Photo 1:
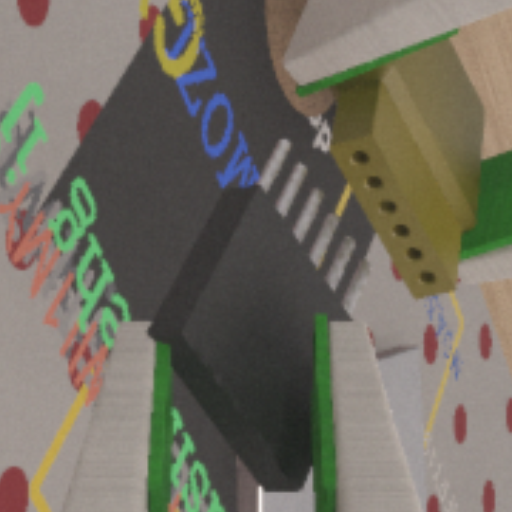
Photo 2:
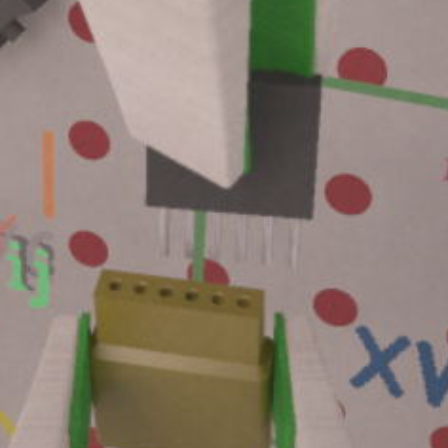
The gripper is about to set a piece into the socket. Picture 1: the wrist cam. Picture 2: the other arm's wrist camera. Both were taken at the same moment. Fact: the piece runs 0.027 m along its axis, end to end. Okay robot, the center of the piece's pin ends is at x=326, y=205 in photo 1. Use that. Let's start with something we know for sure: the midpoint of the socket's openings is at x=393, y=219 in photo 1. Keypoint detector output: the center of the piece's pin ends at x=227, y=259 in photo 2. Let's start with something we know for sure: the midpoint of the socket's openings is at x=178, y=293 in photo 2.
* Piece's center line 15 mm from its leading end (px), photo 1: x=272, y=314
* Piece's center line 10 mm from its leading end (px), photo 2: x=230, y=194
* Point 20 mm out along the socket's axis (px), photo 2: x=174, y=181
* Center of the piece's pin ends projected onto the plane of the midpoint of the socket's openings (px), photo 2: x=227, y=271
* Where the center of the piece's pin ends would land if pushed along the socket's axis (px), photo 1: x=328, y=190
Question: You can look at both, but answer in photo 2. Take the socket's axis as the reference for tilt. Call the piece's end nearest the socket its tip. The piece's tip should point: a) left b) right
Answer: b
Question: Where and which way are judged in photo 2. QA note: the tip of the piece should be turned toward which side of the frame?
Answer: Right
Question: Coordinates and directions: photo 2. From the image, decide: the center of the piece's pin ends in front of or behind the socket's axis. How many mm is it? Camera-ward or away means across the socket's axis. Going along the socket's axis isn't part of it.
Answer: 3.7 mm behind
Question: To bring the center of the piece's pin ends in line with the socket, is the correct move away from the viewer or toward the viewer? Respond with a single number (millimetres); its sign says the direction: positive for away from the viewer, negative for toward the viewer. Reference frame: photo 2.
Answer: -3.7
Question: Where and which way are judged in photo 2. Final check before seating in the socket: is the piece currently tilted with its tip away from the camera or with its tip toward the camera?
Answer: It is tilted with its tip 13.8° toward the camera.
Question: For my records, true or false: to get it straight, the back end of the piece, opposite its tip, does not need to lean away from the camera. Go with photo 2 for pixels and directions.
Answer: True
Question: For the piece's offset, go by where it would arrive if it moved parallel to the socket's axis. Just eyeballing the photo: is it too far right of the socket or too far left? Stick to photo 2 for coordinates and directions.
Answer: It's too far right.
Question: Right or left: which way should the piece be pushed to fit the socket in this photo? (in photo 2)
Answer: It should be pushed to the left.
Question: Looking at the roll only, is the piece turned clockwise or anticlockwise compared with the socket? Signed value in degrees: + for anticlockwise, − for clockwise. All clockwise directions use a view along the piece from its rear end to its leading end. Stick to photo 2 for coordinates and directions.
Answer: 4.3
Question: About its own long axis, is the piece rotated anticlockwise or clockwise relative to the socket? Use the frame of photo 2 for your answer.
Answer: Anticlockwise
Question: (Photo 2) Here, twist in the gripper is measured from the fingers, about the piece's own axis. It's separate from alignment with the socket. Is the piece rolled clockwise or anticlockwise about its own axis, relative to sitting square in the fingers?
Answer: Anticlockwise
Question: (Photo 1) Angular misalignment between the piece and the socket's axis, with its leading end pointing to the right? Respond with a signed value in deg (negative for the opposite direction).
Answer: 12.0
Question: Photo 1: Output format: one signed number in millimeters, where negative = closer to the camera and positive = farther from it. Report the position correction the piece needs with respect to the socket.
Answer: 2.3
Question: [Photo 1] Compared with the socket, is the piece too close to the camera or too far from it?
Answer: Too close
